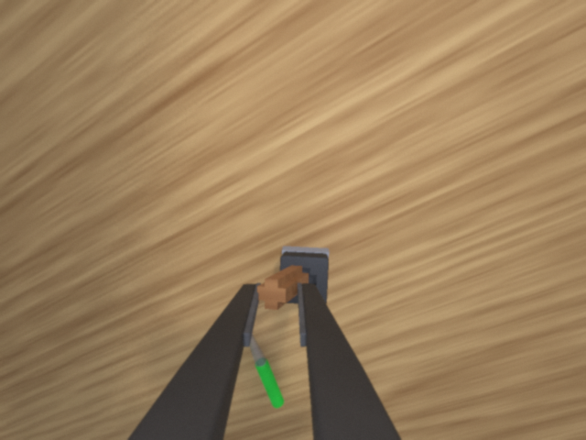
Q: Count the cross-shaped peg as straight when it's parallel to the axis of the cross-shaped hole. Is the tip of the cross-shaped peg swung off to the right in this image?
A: Yes.

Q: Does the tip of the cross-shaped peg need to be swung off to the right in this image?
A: No.

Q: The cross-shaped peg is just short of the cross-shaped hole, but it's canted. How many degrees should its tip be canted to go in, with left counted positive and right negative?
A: +14°

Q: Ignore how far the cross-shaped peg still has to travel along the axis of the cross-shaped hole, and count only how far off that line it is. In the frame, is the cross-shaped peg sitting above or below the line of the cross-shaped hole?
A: Above

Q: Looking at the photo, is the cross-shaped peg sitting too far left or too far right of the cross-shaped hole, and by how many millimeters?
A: Too far left, 3.2 mm

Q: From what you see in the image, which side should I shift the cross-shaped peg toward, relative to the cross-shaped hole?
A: The right
